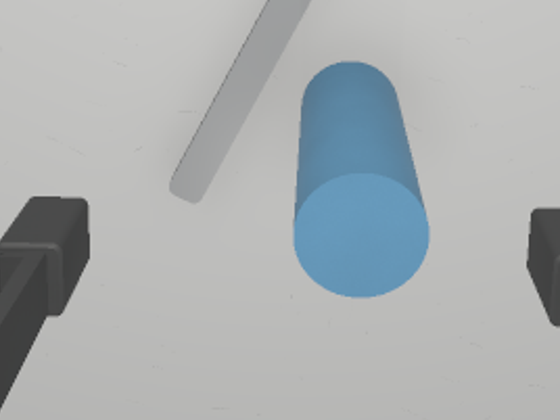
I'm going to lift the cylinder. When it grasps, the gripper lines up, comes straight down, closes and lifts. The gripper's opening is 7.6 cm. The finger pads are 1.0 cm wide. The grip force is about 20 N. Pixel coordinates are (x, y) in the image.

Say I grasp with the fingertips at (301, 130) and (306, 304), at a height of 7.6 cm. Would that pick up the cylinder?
No
